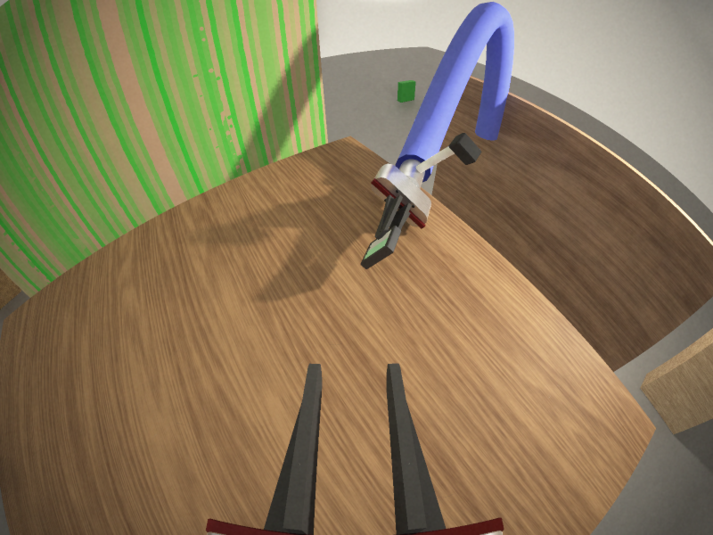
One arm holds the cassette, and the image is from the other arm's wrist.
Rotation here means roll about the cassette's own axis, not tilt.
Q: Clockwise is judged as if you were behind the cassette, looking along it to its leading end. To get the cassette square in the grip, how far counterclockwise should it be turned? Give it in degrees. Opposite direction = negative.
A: 0
